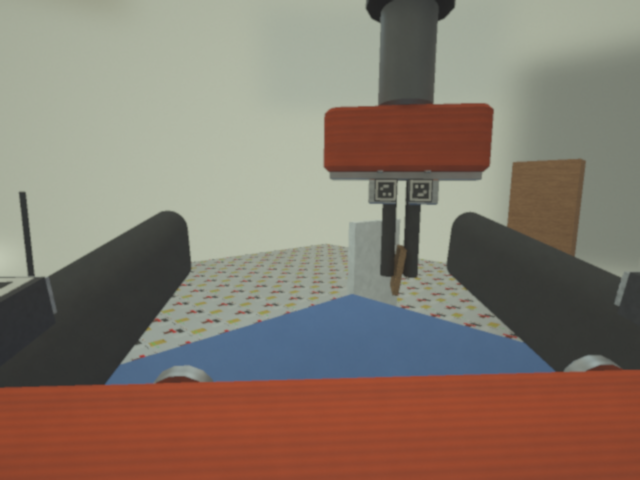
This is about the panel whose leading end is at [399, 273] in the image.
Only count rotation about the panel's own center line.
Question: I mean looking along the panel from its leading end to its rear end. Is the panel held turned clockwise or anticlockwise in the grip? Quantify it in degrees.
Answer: clockwise, 8 degrees
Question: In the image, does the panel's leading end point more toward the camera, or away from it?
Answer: toward
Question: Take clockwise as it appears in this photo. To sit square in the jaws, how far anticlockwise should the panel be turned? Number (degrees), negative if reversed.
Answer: 8
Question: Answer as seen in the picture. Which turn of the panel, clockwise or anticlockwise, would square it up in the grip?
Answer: anticlockwise
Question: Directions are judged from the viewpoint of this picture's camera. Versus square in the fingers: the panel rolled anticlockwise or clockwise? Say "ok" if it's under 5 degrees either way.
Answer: clockwise
